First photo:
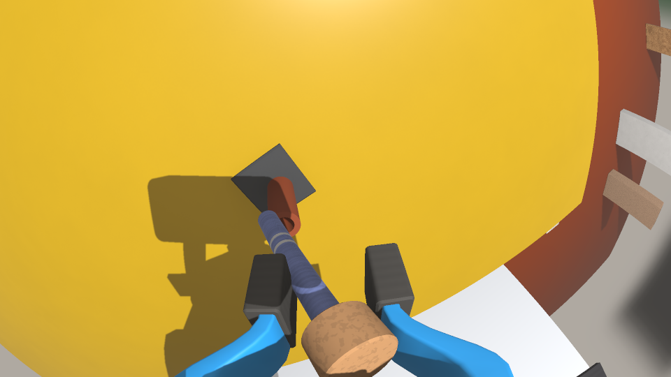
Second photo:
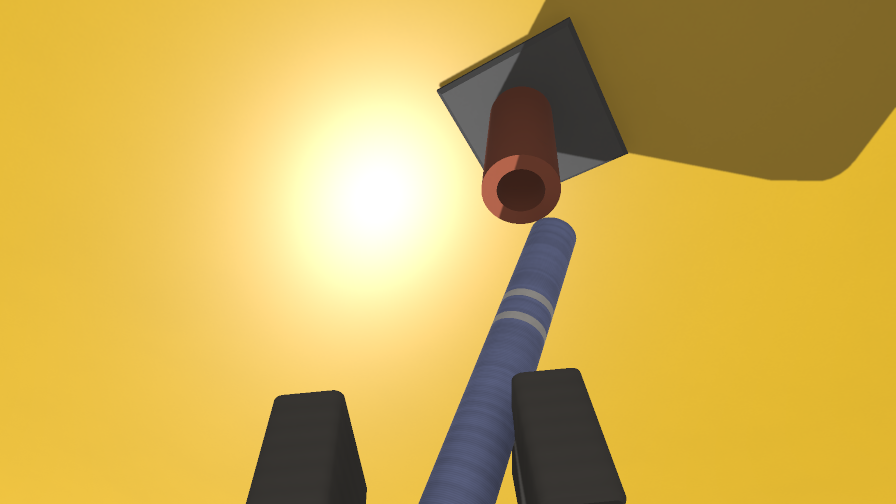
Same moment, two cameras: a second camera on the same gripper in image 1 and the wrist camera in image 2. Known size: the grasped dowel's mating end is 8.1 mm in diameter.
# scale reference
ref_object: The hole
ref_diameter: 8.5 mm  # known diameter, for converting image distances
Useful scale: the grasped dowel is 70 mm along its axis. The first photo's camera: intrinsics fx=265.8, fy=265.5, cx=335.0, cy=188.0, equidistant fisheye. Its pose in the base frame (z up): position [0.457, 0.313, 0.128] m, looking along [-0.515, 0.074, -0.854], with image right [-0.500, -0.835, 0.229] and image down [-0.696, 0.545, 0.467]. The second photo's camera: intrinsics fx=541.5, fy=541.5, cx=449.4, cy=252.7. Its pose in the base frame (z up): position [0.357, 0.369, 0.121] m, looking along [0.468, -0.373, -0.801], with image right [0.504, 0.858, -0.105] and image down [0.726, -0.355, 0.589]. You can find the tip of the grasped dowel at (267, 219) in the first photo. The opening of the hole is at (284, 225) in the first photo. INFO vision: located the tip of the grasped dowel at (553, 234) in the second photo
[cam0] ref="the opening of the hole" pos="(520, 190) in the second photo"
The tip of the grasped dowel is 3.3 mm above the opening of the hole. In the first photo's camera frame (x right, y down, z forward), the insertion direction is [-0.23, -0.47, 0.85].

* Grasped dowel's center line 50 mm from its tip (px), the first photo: (320, 305)
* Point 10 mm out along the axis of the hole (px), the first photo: (286, 240)
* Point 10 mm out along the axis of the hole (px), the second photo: (520, 221)
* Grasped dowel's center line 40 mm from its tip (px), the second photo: (484, 427)
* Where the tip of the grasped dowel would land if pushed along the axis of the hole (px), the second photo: (552, 224)
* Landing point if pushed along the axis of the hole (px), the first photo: (267, 214)
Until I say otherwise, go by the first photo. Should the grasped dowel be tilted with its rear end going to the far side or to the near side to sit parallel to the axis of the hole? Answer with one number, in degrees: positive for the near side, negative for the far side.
-7
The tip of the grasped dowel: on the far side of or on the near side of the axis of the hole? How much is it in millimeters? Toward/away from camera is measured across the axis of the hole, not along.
Near side, 6.1 mm
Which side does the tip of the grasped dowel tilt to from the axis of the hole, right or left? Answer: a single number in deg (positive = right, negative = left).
-14
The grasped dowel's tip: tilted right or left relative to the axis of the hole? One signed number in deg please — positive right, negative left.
-14
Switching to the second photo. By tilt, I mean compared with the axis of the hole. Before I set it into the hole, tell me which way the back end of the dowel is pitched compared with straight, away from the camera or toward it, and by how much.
Away from the camera by 4°
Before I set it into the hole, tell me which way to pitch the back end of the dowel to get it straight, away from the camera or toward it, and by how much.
Toward the camera by 4°
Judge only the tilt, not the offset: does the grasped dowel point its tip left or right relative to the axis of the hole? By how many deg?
Right, 15°
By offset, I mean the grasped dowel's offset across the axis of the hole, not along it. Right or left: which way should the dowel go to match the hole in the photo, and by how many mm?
Left, 5.4 mm
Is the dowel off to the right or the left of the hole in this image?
The right
